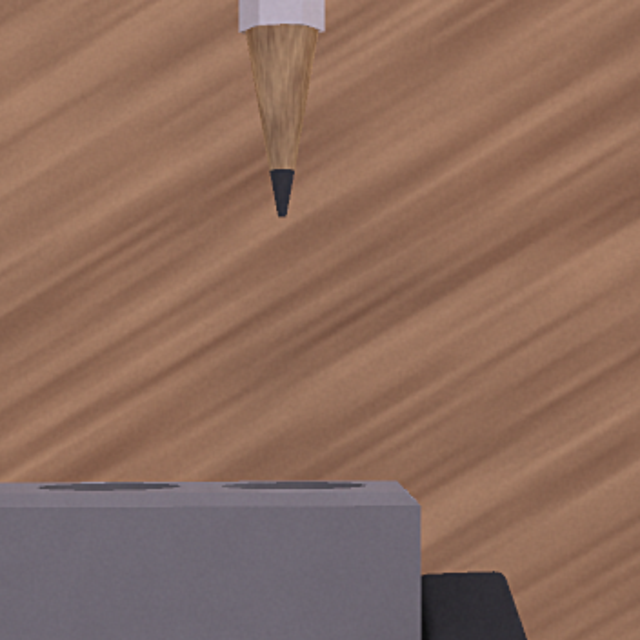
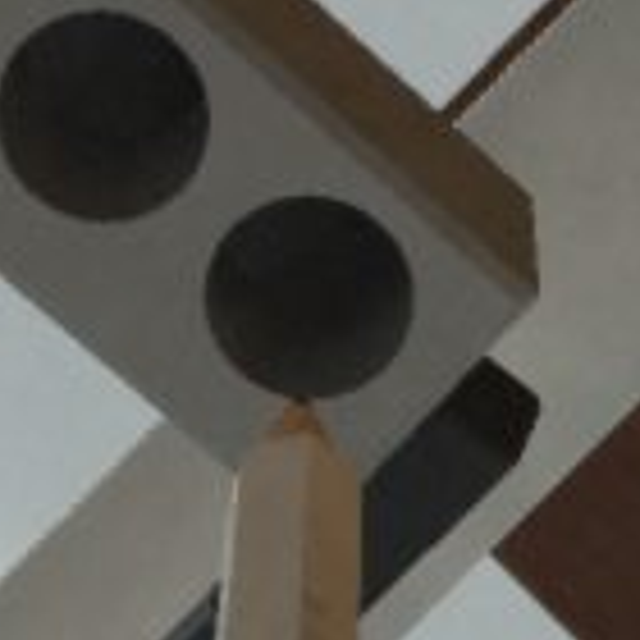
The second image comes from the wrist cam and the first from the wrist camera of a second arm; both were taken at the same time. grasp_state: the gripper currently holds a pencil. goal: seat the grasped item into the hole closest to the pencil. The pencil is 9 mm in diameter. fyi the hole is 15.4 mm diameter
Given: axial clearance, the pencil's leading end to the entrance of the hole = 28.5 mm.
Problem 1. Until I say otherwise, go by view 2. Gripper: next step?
It's lined up and straight, so slide it straight in.
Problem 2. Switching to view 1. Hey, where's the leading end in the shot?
x=282, y=216
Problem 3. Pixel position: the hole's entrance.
x=293, y=485
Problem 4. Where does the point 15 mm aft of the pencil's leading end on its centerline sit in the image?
x=281, y=72
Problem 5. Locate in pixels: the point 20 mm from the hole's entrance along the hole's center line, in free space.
x=292, y=296
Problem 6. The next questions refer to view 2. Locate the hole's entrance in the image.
x=309, y=298
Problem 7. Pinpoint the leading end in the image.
x=300, y=400
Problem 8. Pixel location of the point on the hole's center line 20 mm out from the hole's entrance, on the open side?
x=302, y=385
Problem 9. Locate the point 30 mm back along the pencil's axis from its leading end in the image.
x=291, y=556
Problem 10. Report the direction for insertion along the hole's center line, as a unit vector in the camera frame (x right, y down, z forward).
[-0.01, -0.46, 0.89]
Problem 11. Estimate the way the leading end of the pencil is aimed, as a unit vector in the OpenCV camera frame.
[-0.02, -0.46, 0.89]
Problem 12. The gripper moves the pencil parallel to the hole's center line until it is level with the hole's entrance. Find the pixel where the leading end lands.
x=309, y=275
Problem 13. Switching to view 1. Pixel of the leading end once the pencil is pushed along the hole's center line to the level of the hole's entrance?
x=283, y=485
